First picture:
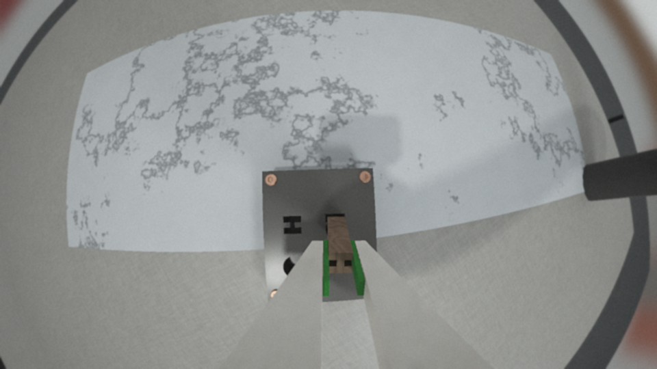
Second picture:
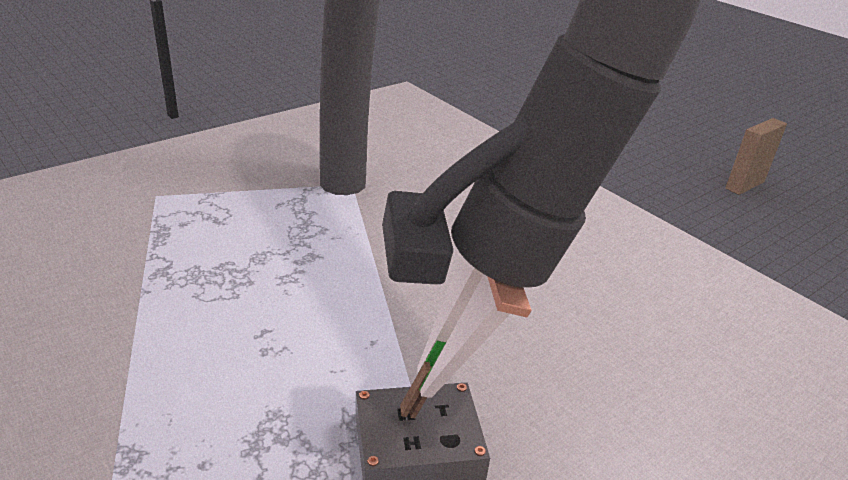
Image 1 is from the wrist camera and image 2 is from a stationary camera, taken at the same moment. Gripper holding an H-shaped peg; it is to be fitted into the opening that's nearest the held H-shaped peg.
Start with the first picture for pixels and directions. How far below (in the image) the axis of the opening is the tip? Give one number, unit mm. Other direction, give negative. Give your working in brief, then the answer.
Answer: Tip at (335, 224), opening at (335, 223)
Gap along the axis ≈ 1.9 mm
Pushed straight in, it lands at (335, 224)
Its miss has a component of 1.3 px toward the bottom of the picture
Scale that way ≈ 1.72 px/mm
Offset = 1.3 / 1.72 = 0.8 mm
So: +0.8
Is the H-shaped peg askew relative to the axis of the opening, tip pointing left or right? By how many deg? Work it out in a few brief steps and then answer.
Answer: Tip at (335, 224)
30 mm back along its center line: (338, 248)
If it were straight, that would be at (342, 228)
The difference has a component of 2.9 px left
At about 2.21 px/mm, that's 2.9 / 2.21 = 1.3 mm
Its back end leans asin(1.3 / 30) = 2° that way, so its tip points right
So: 2° right
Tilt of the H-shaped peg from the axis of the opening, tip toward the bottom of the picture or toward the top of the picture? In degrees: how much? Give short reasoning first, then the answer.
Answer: Tip at (335, 224)
30 mm back along its center line: (338, 248)
If it were straight, that would be at (342, 228)
The difference has a component of 20.8 px toward the bottom of the picture
At about 2.19 px/mm, that's 20.8 / 2.19 = 9.5 mm
Its back end leans asin(9.5 / 30) = 18° that way, so its tip points toward the top of the picture
So: 18° up
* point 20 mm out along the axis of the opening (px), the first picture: (339, 225)
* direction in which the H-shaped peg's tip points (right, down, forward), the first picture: [-0.01, -0.20, 0.98]
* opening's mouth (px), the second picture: (406, 413)
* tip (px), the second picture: (407, 411)
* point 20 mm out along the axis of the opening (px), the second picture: (407, 392)
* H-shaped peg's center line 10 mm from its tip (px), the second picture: (413, 402)
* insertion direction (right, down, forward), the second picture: [-0.06, 0.82, 0.57]
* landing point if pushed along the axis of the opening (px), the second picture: (407, 413)
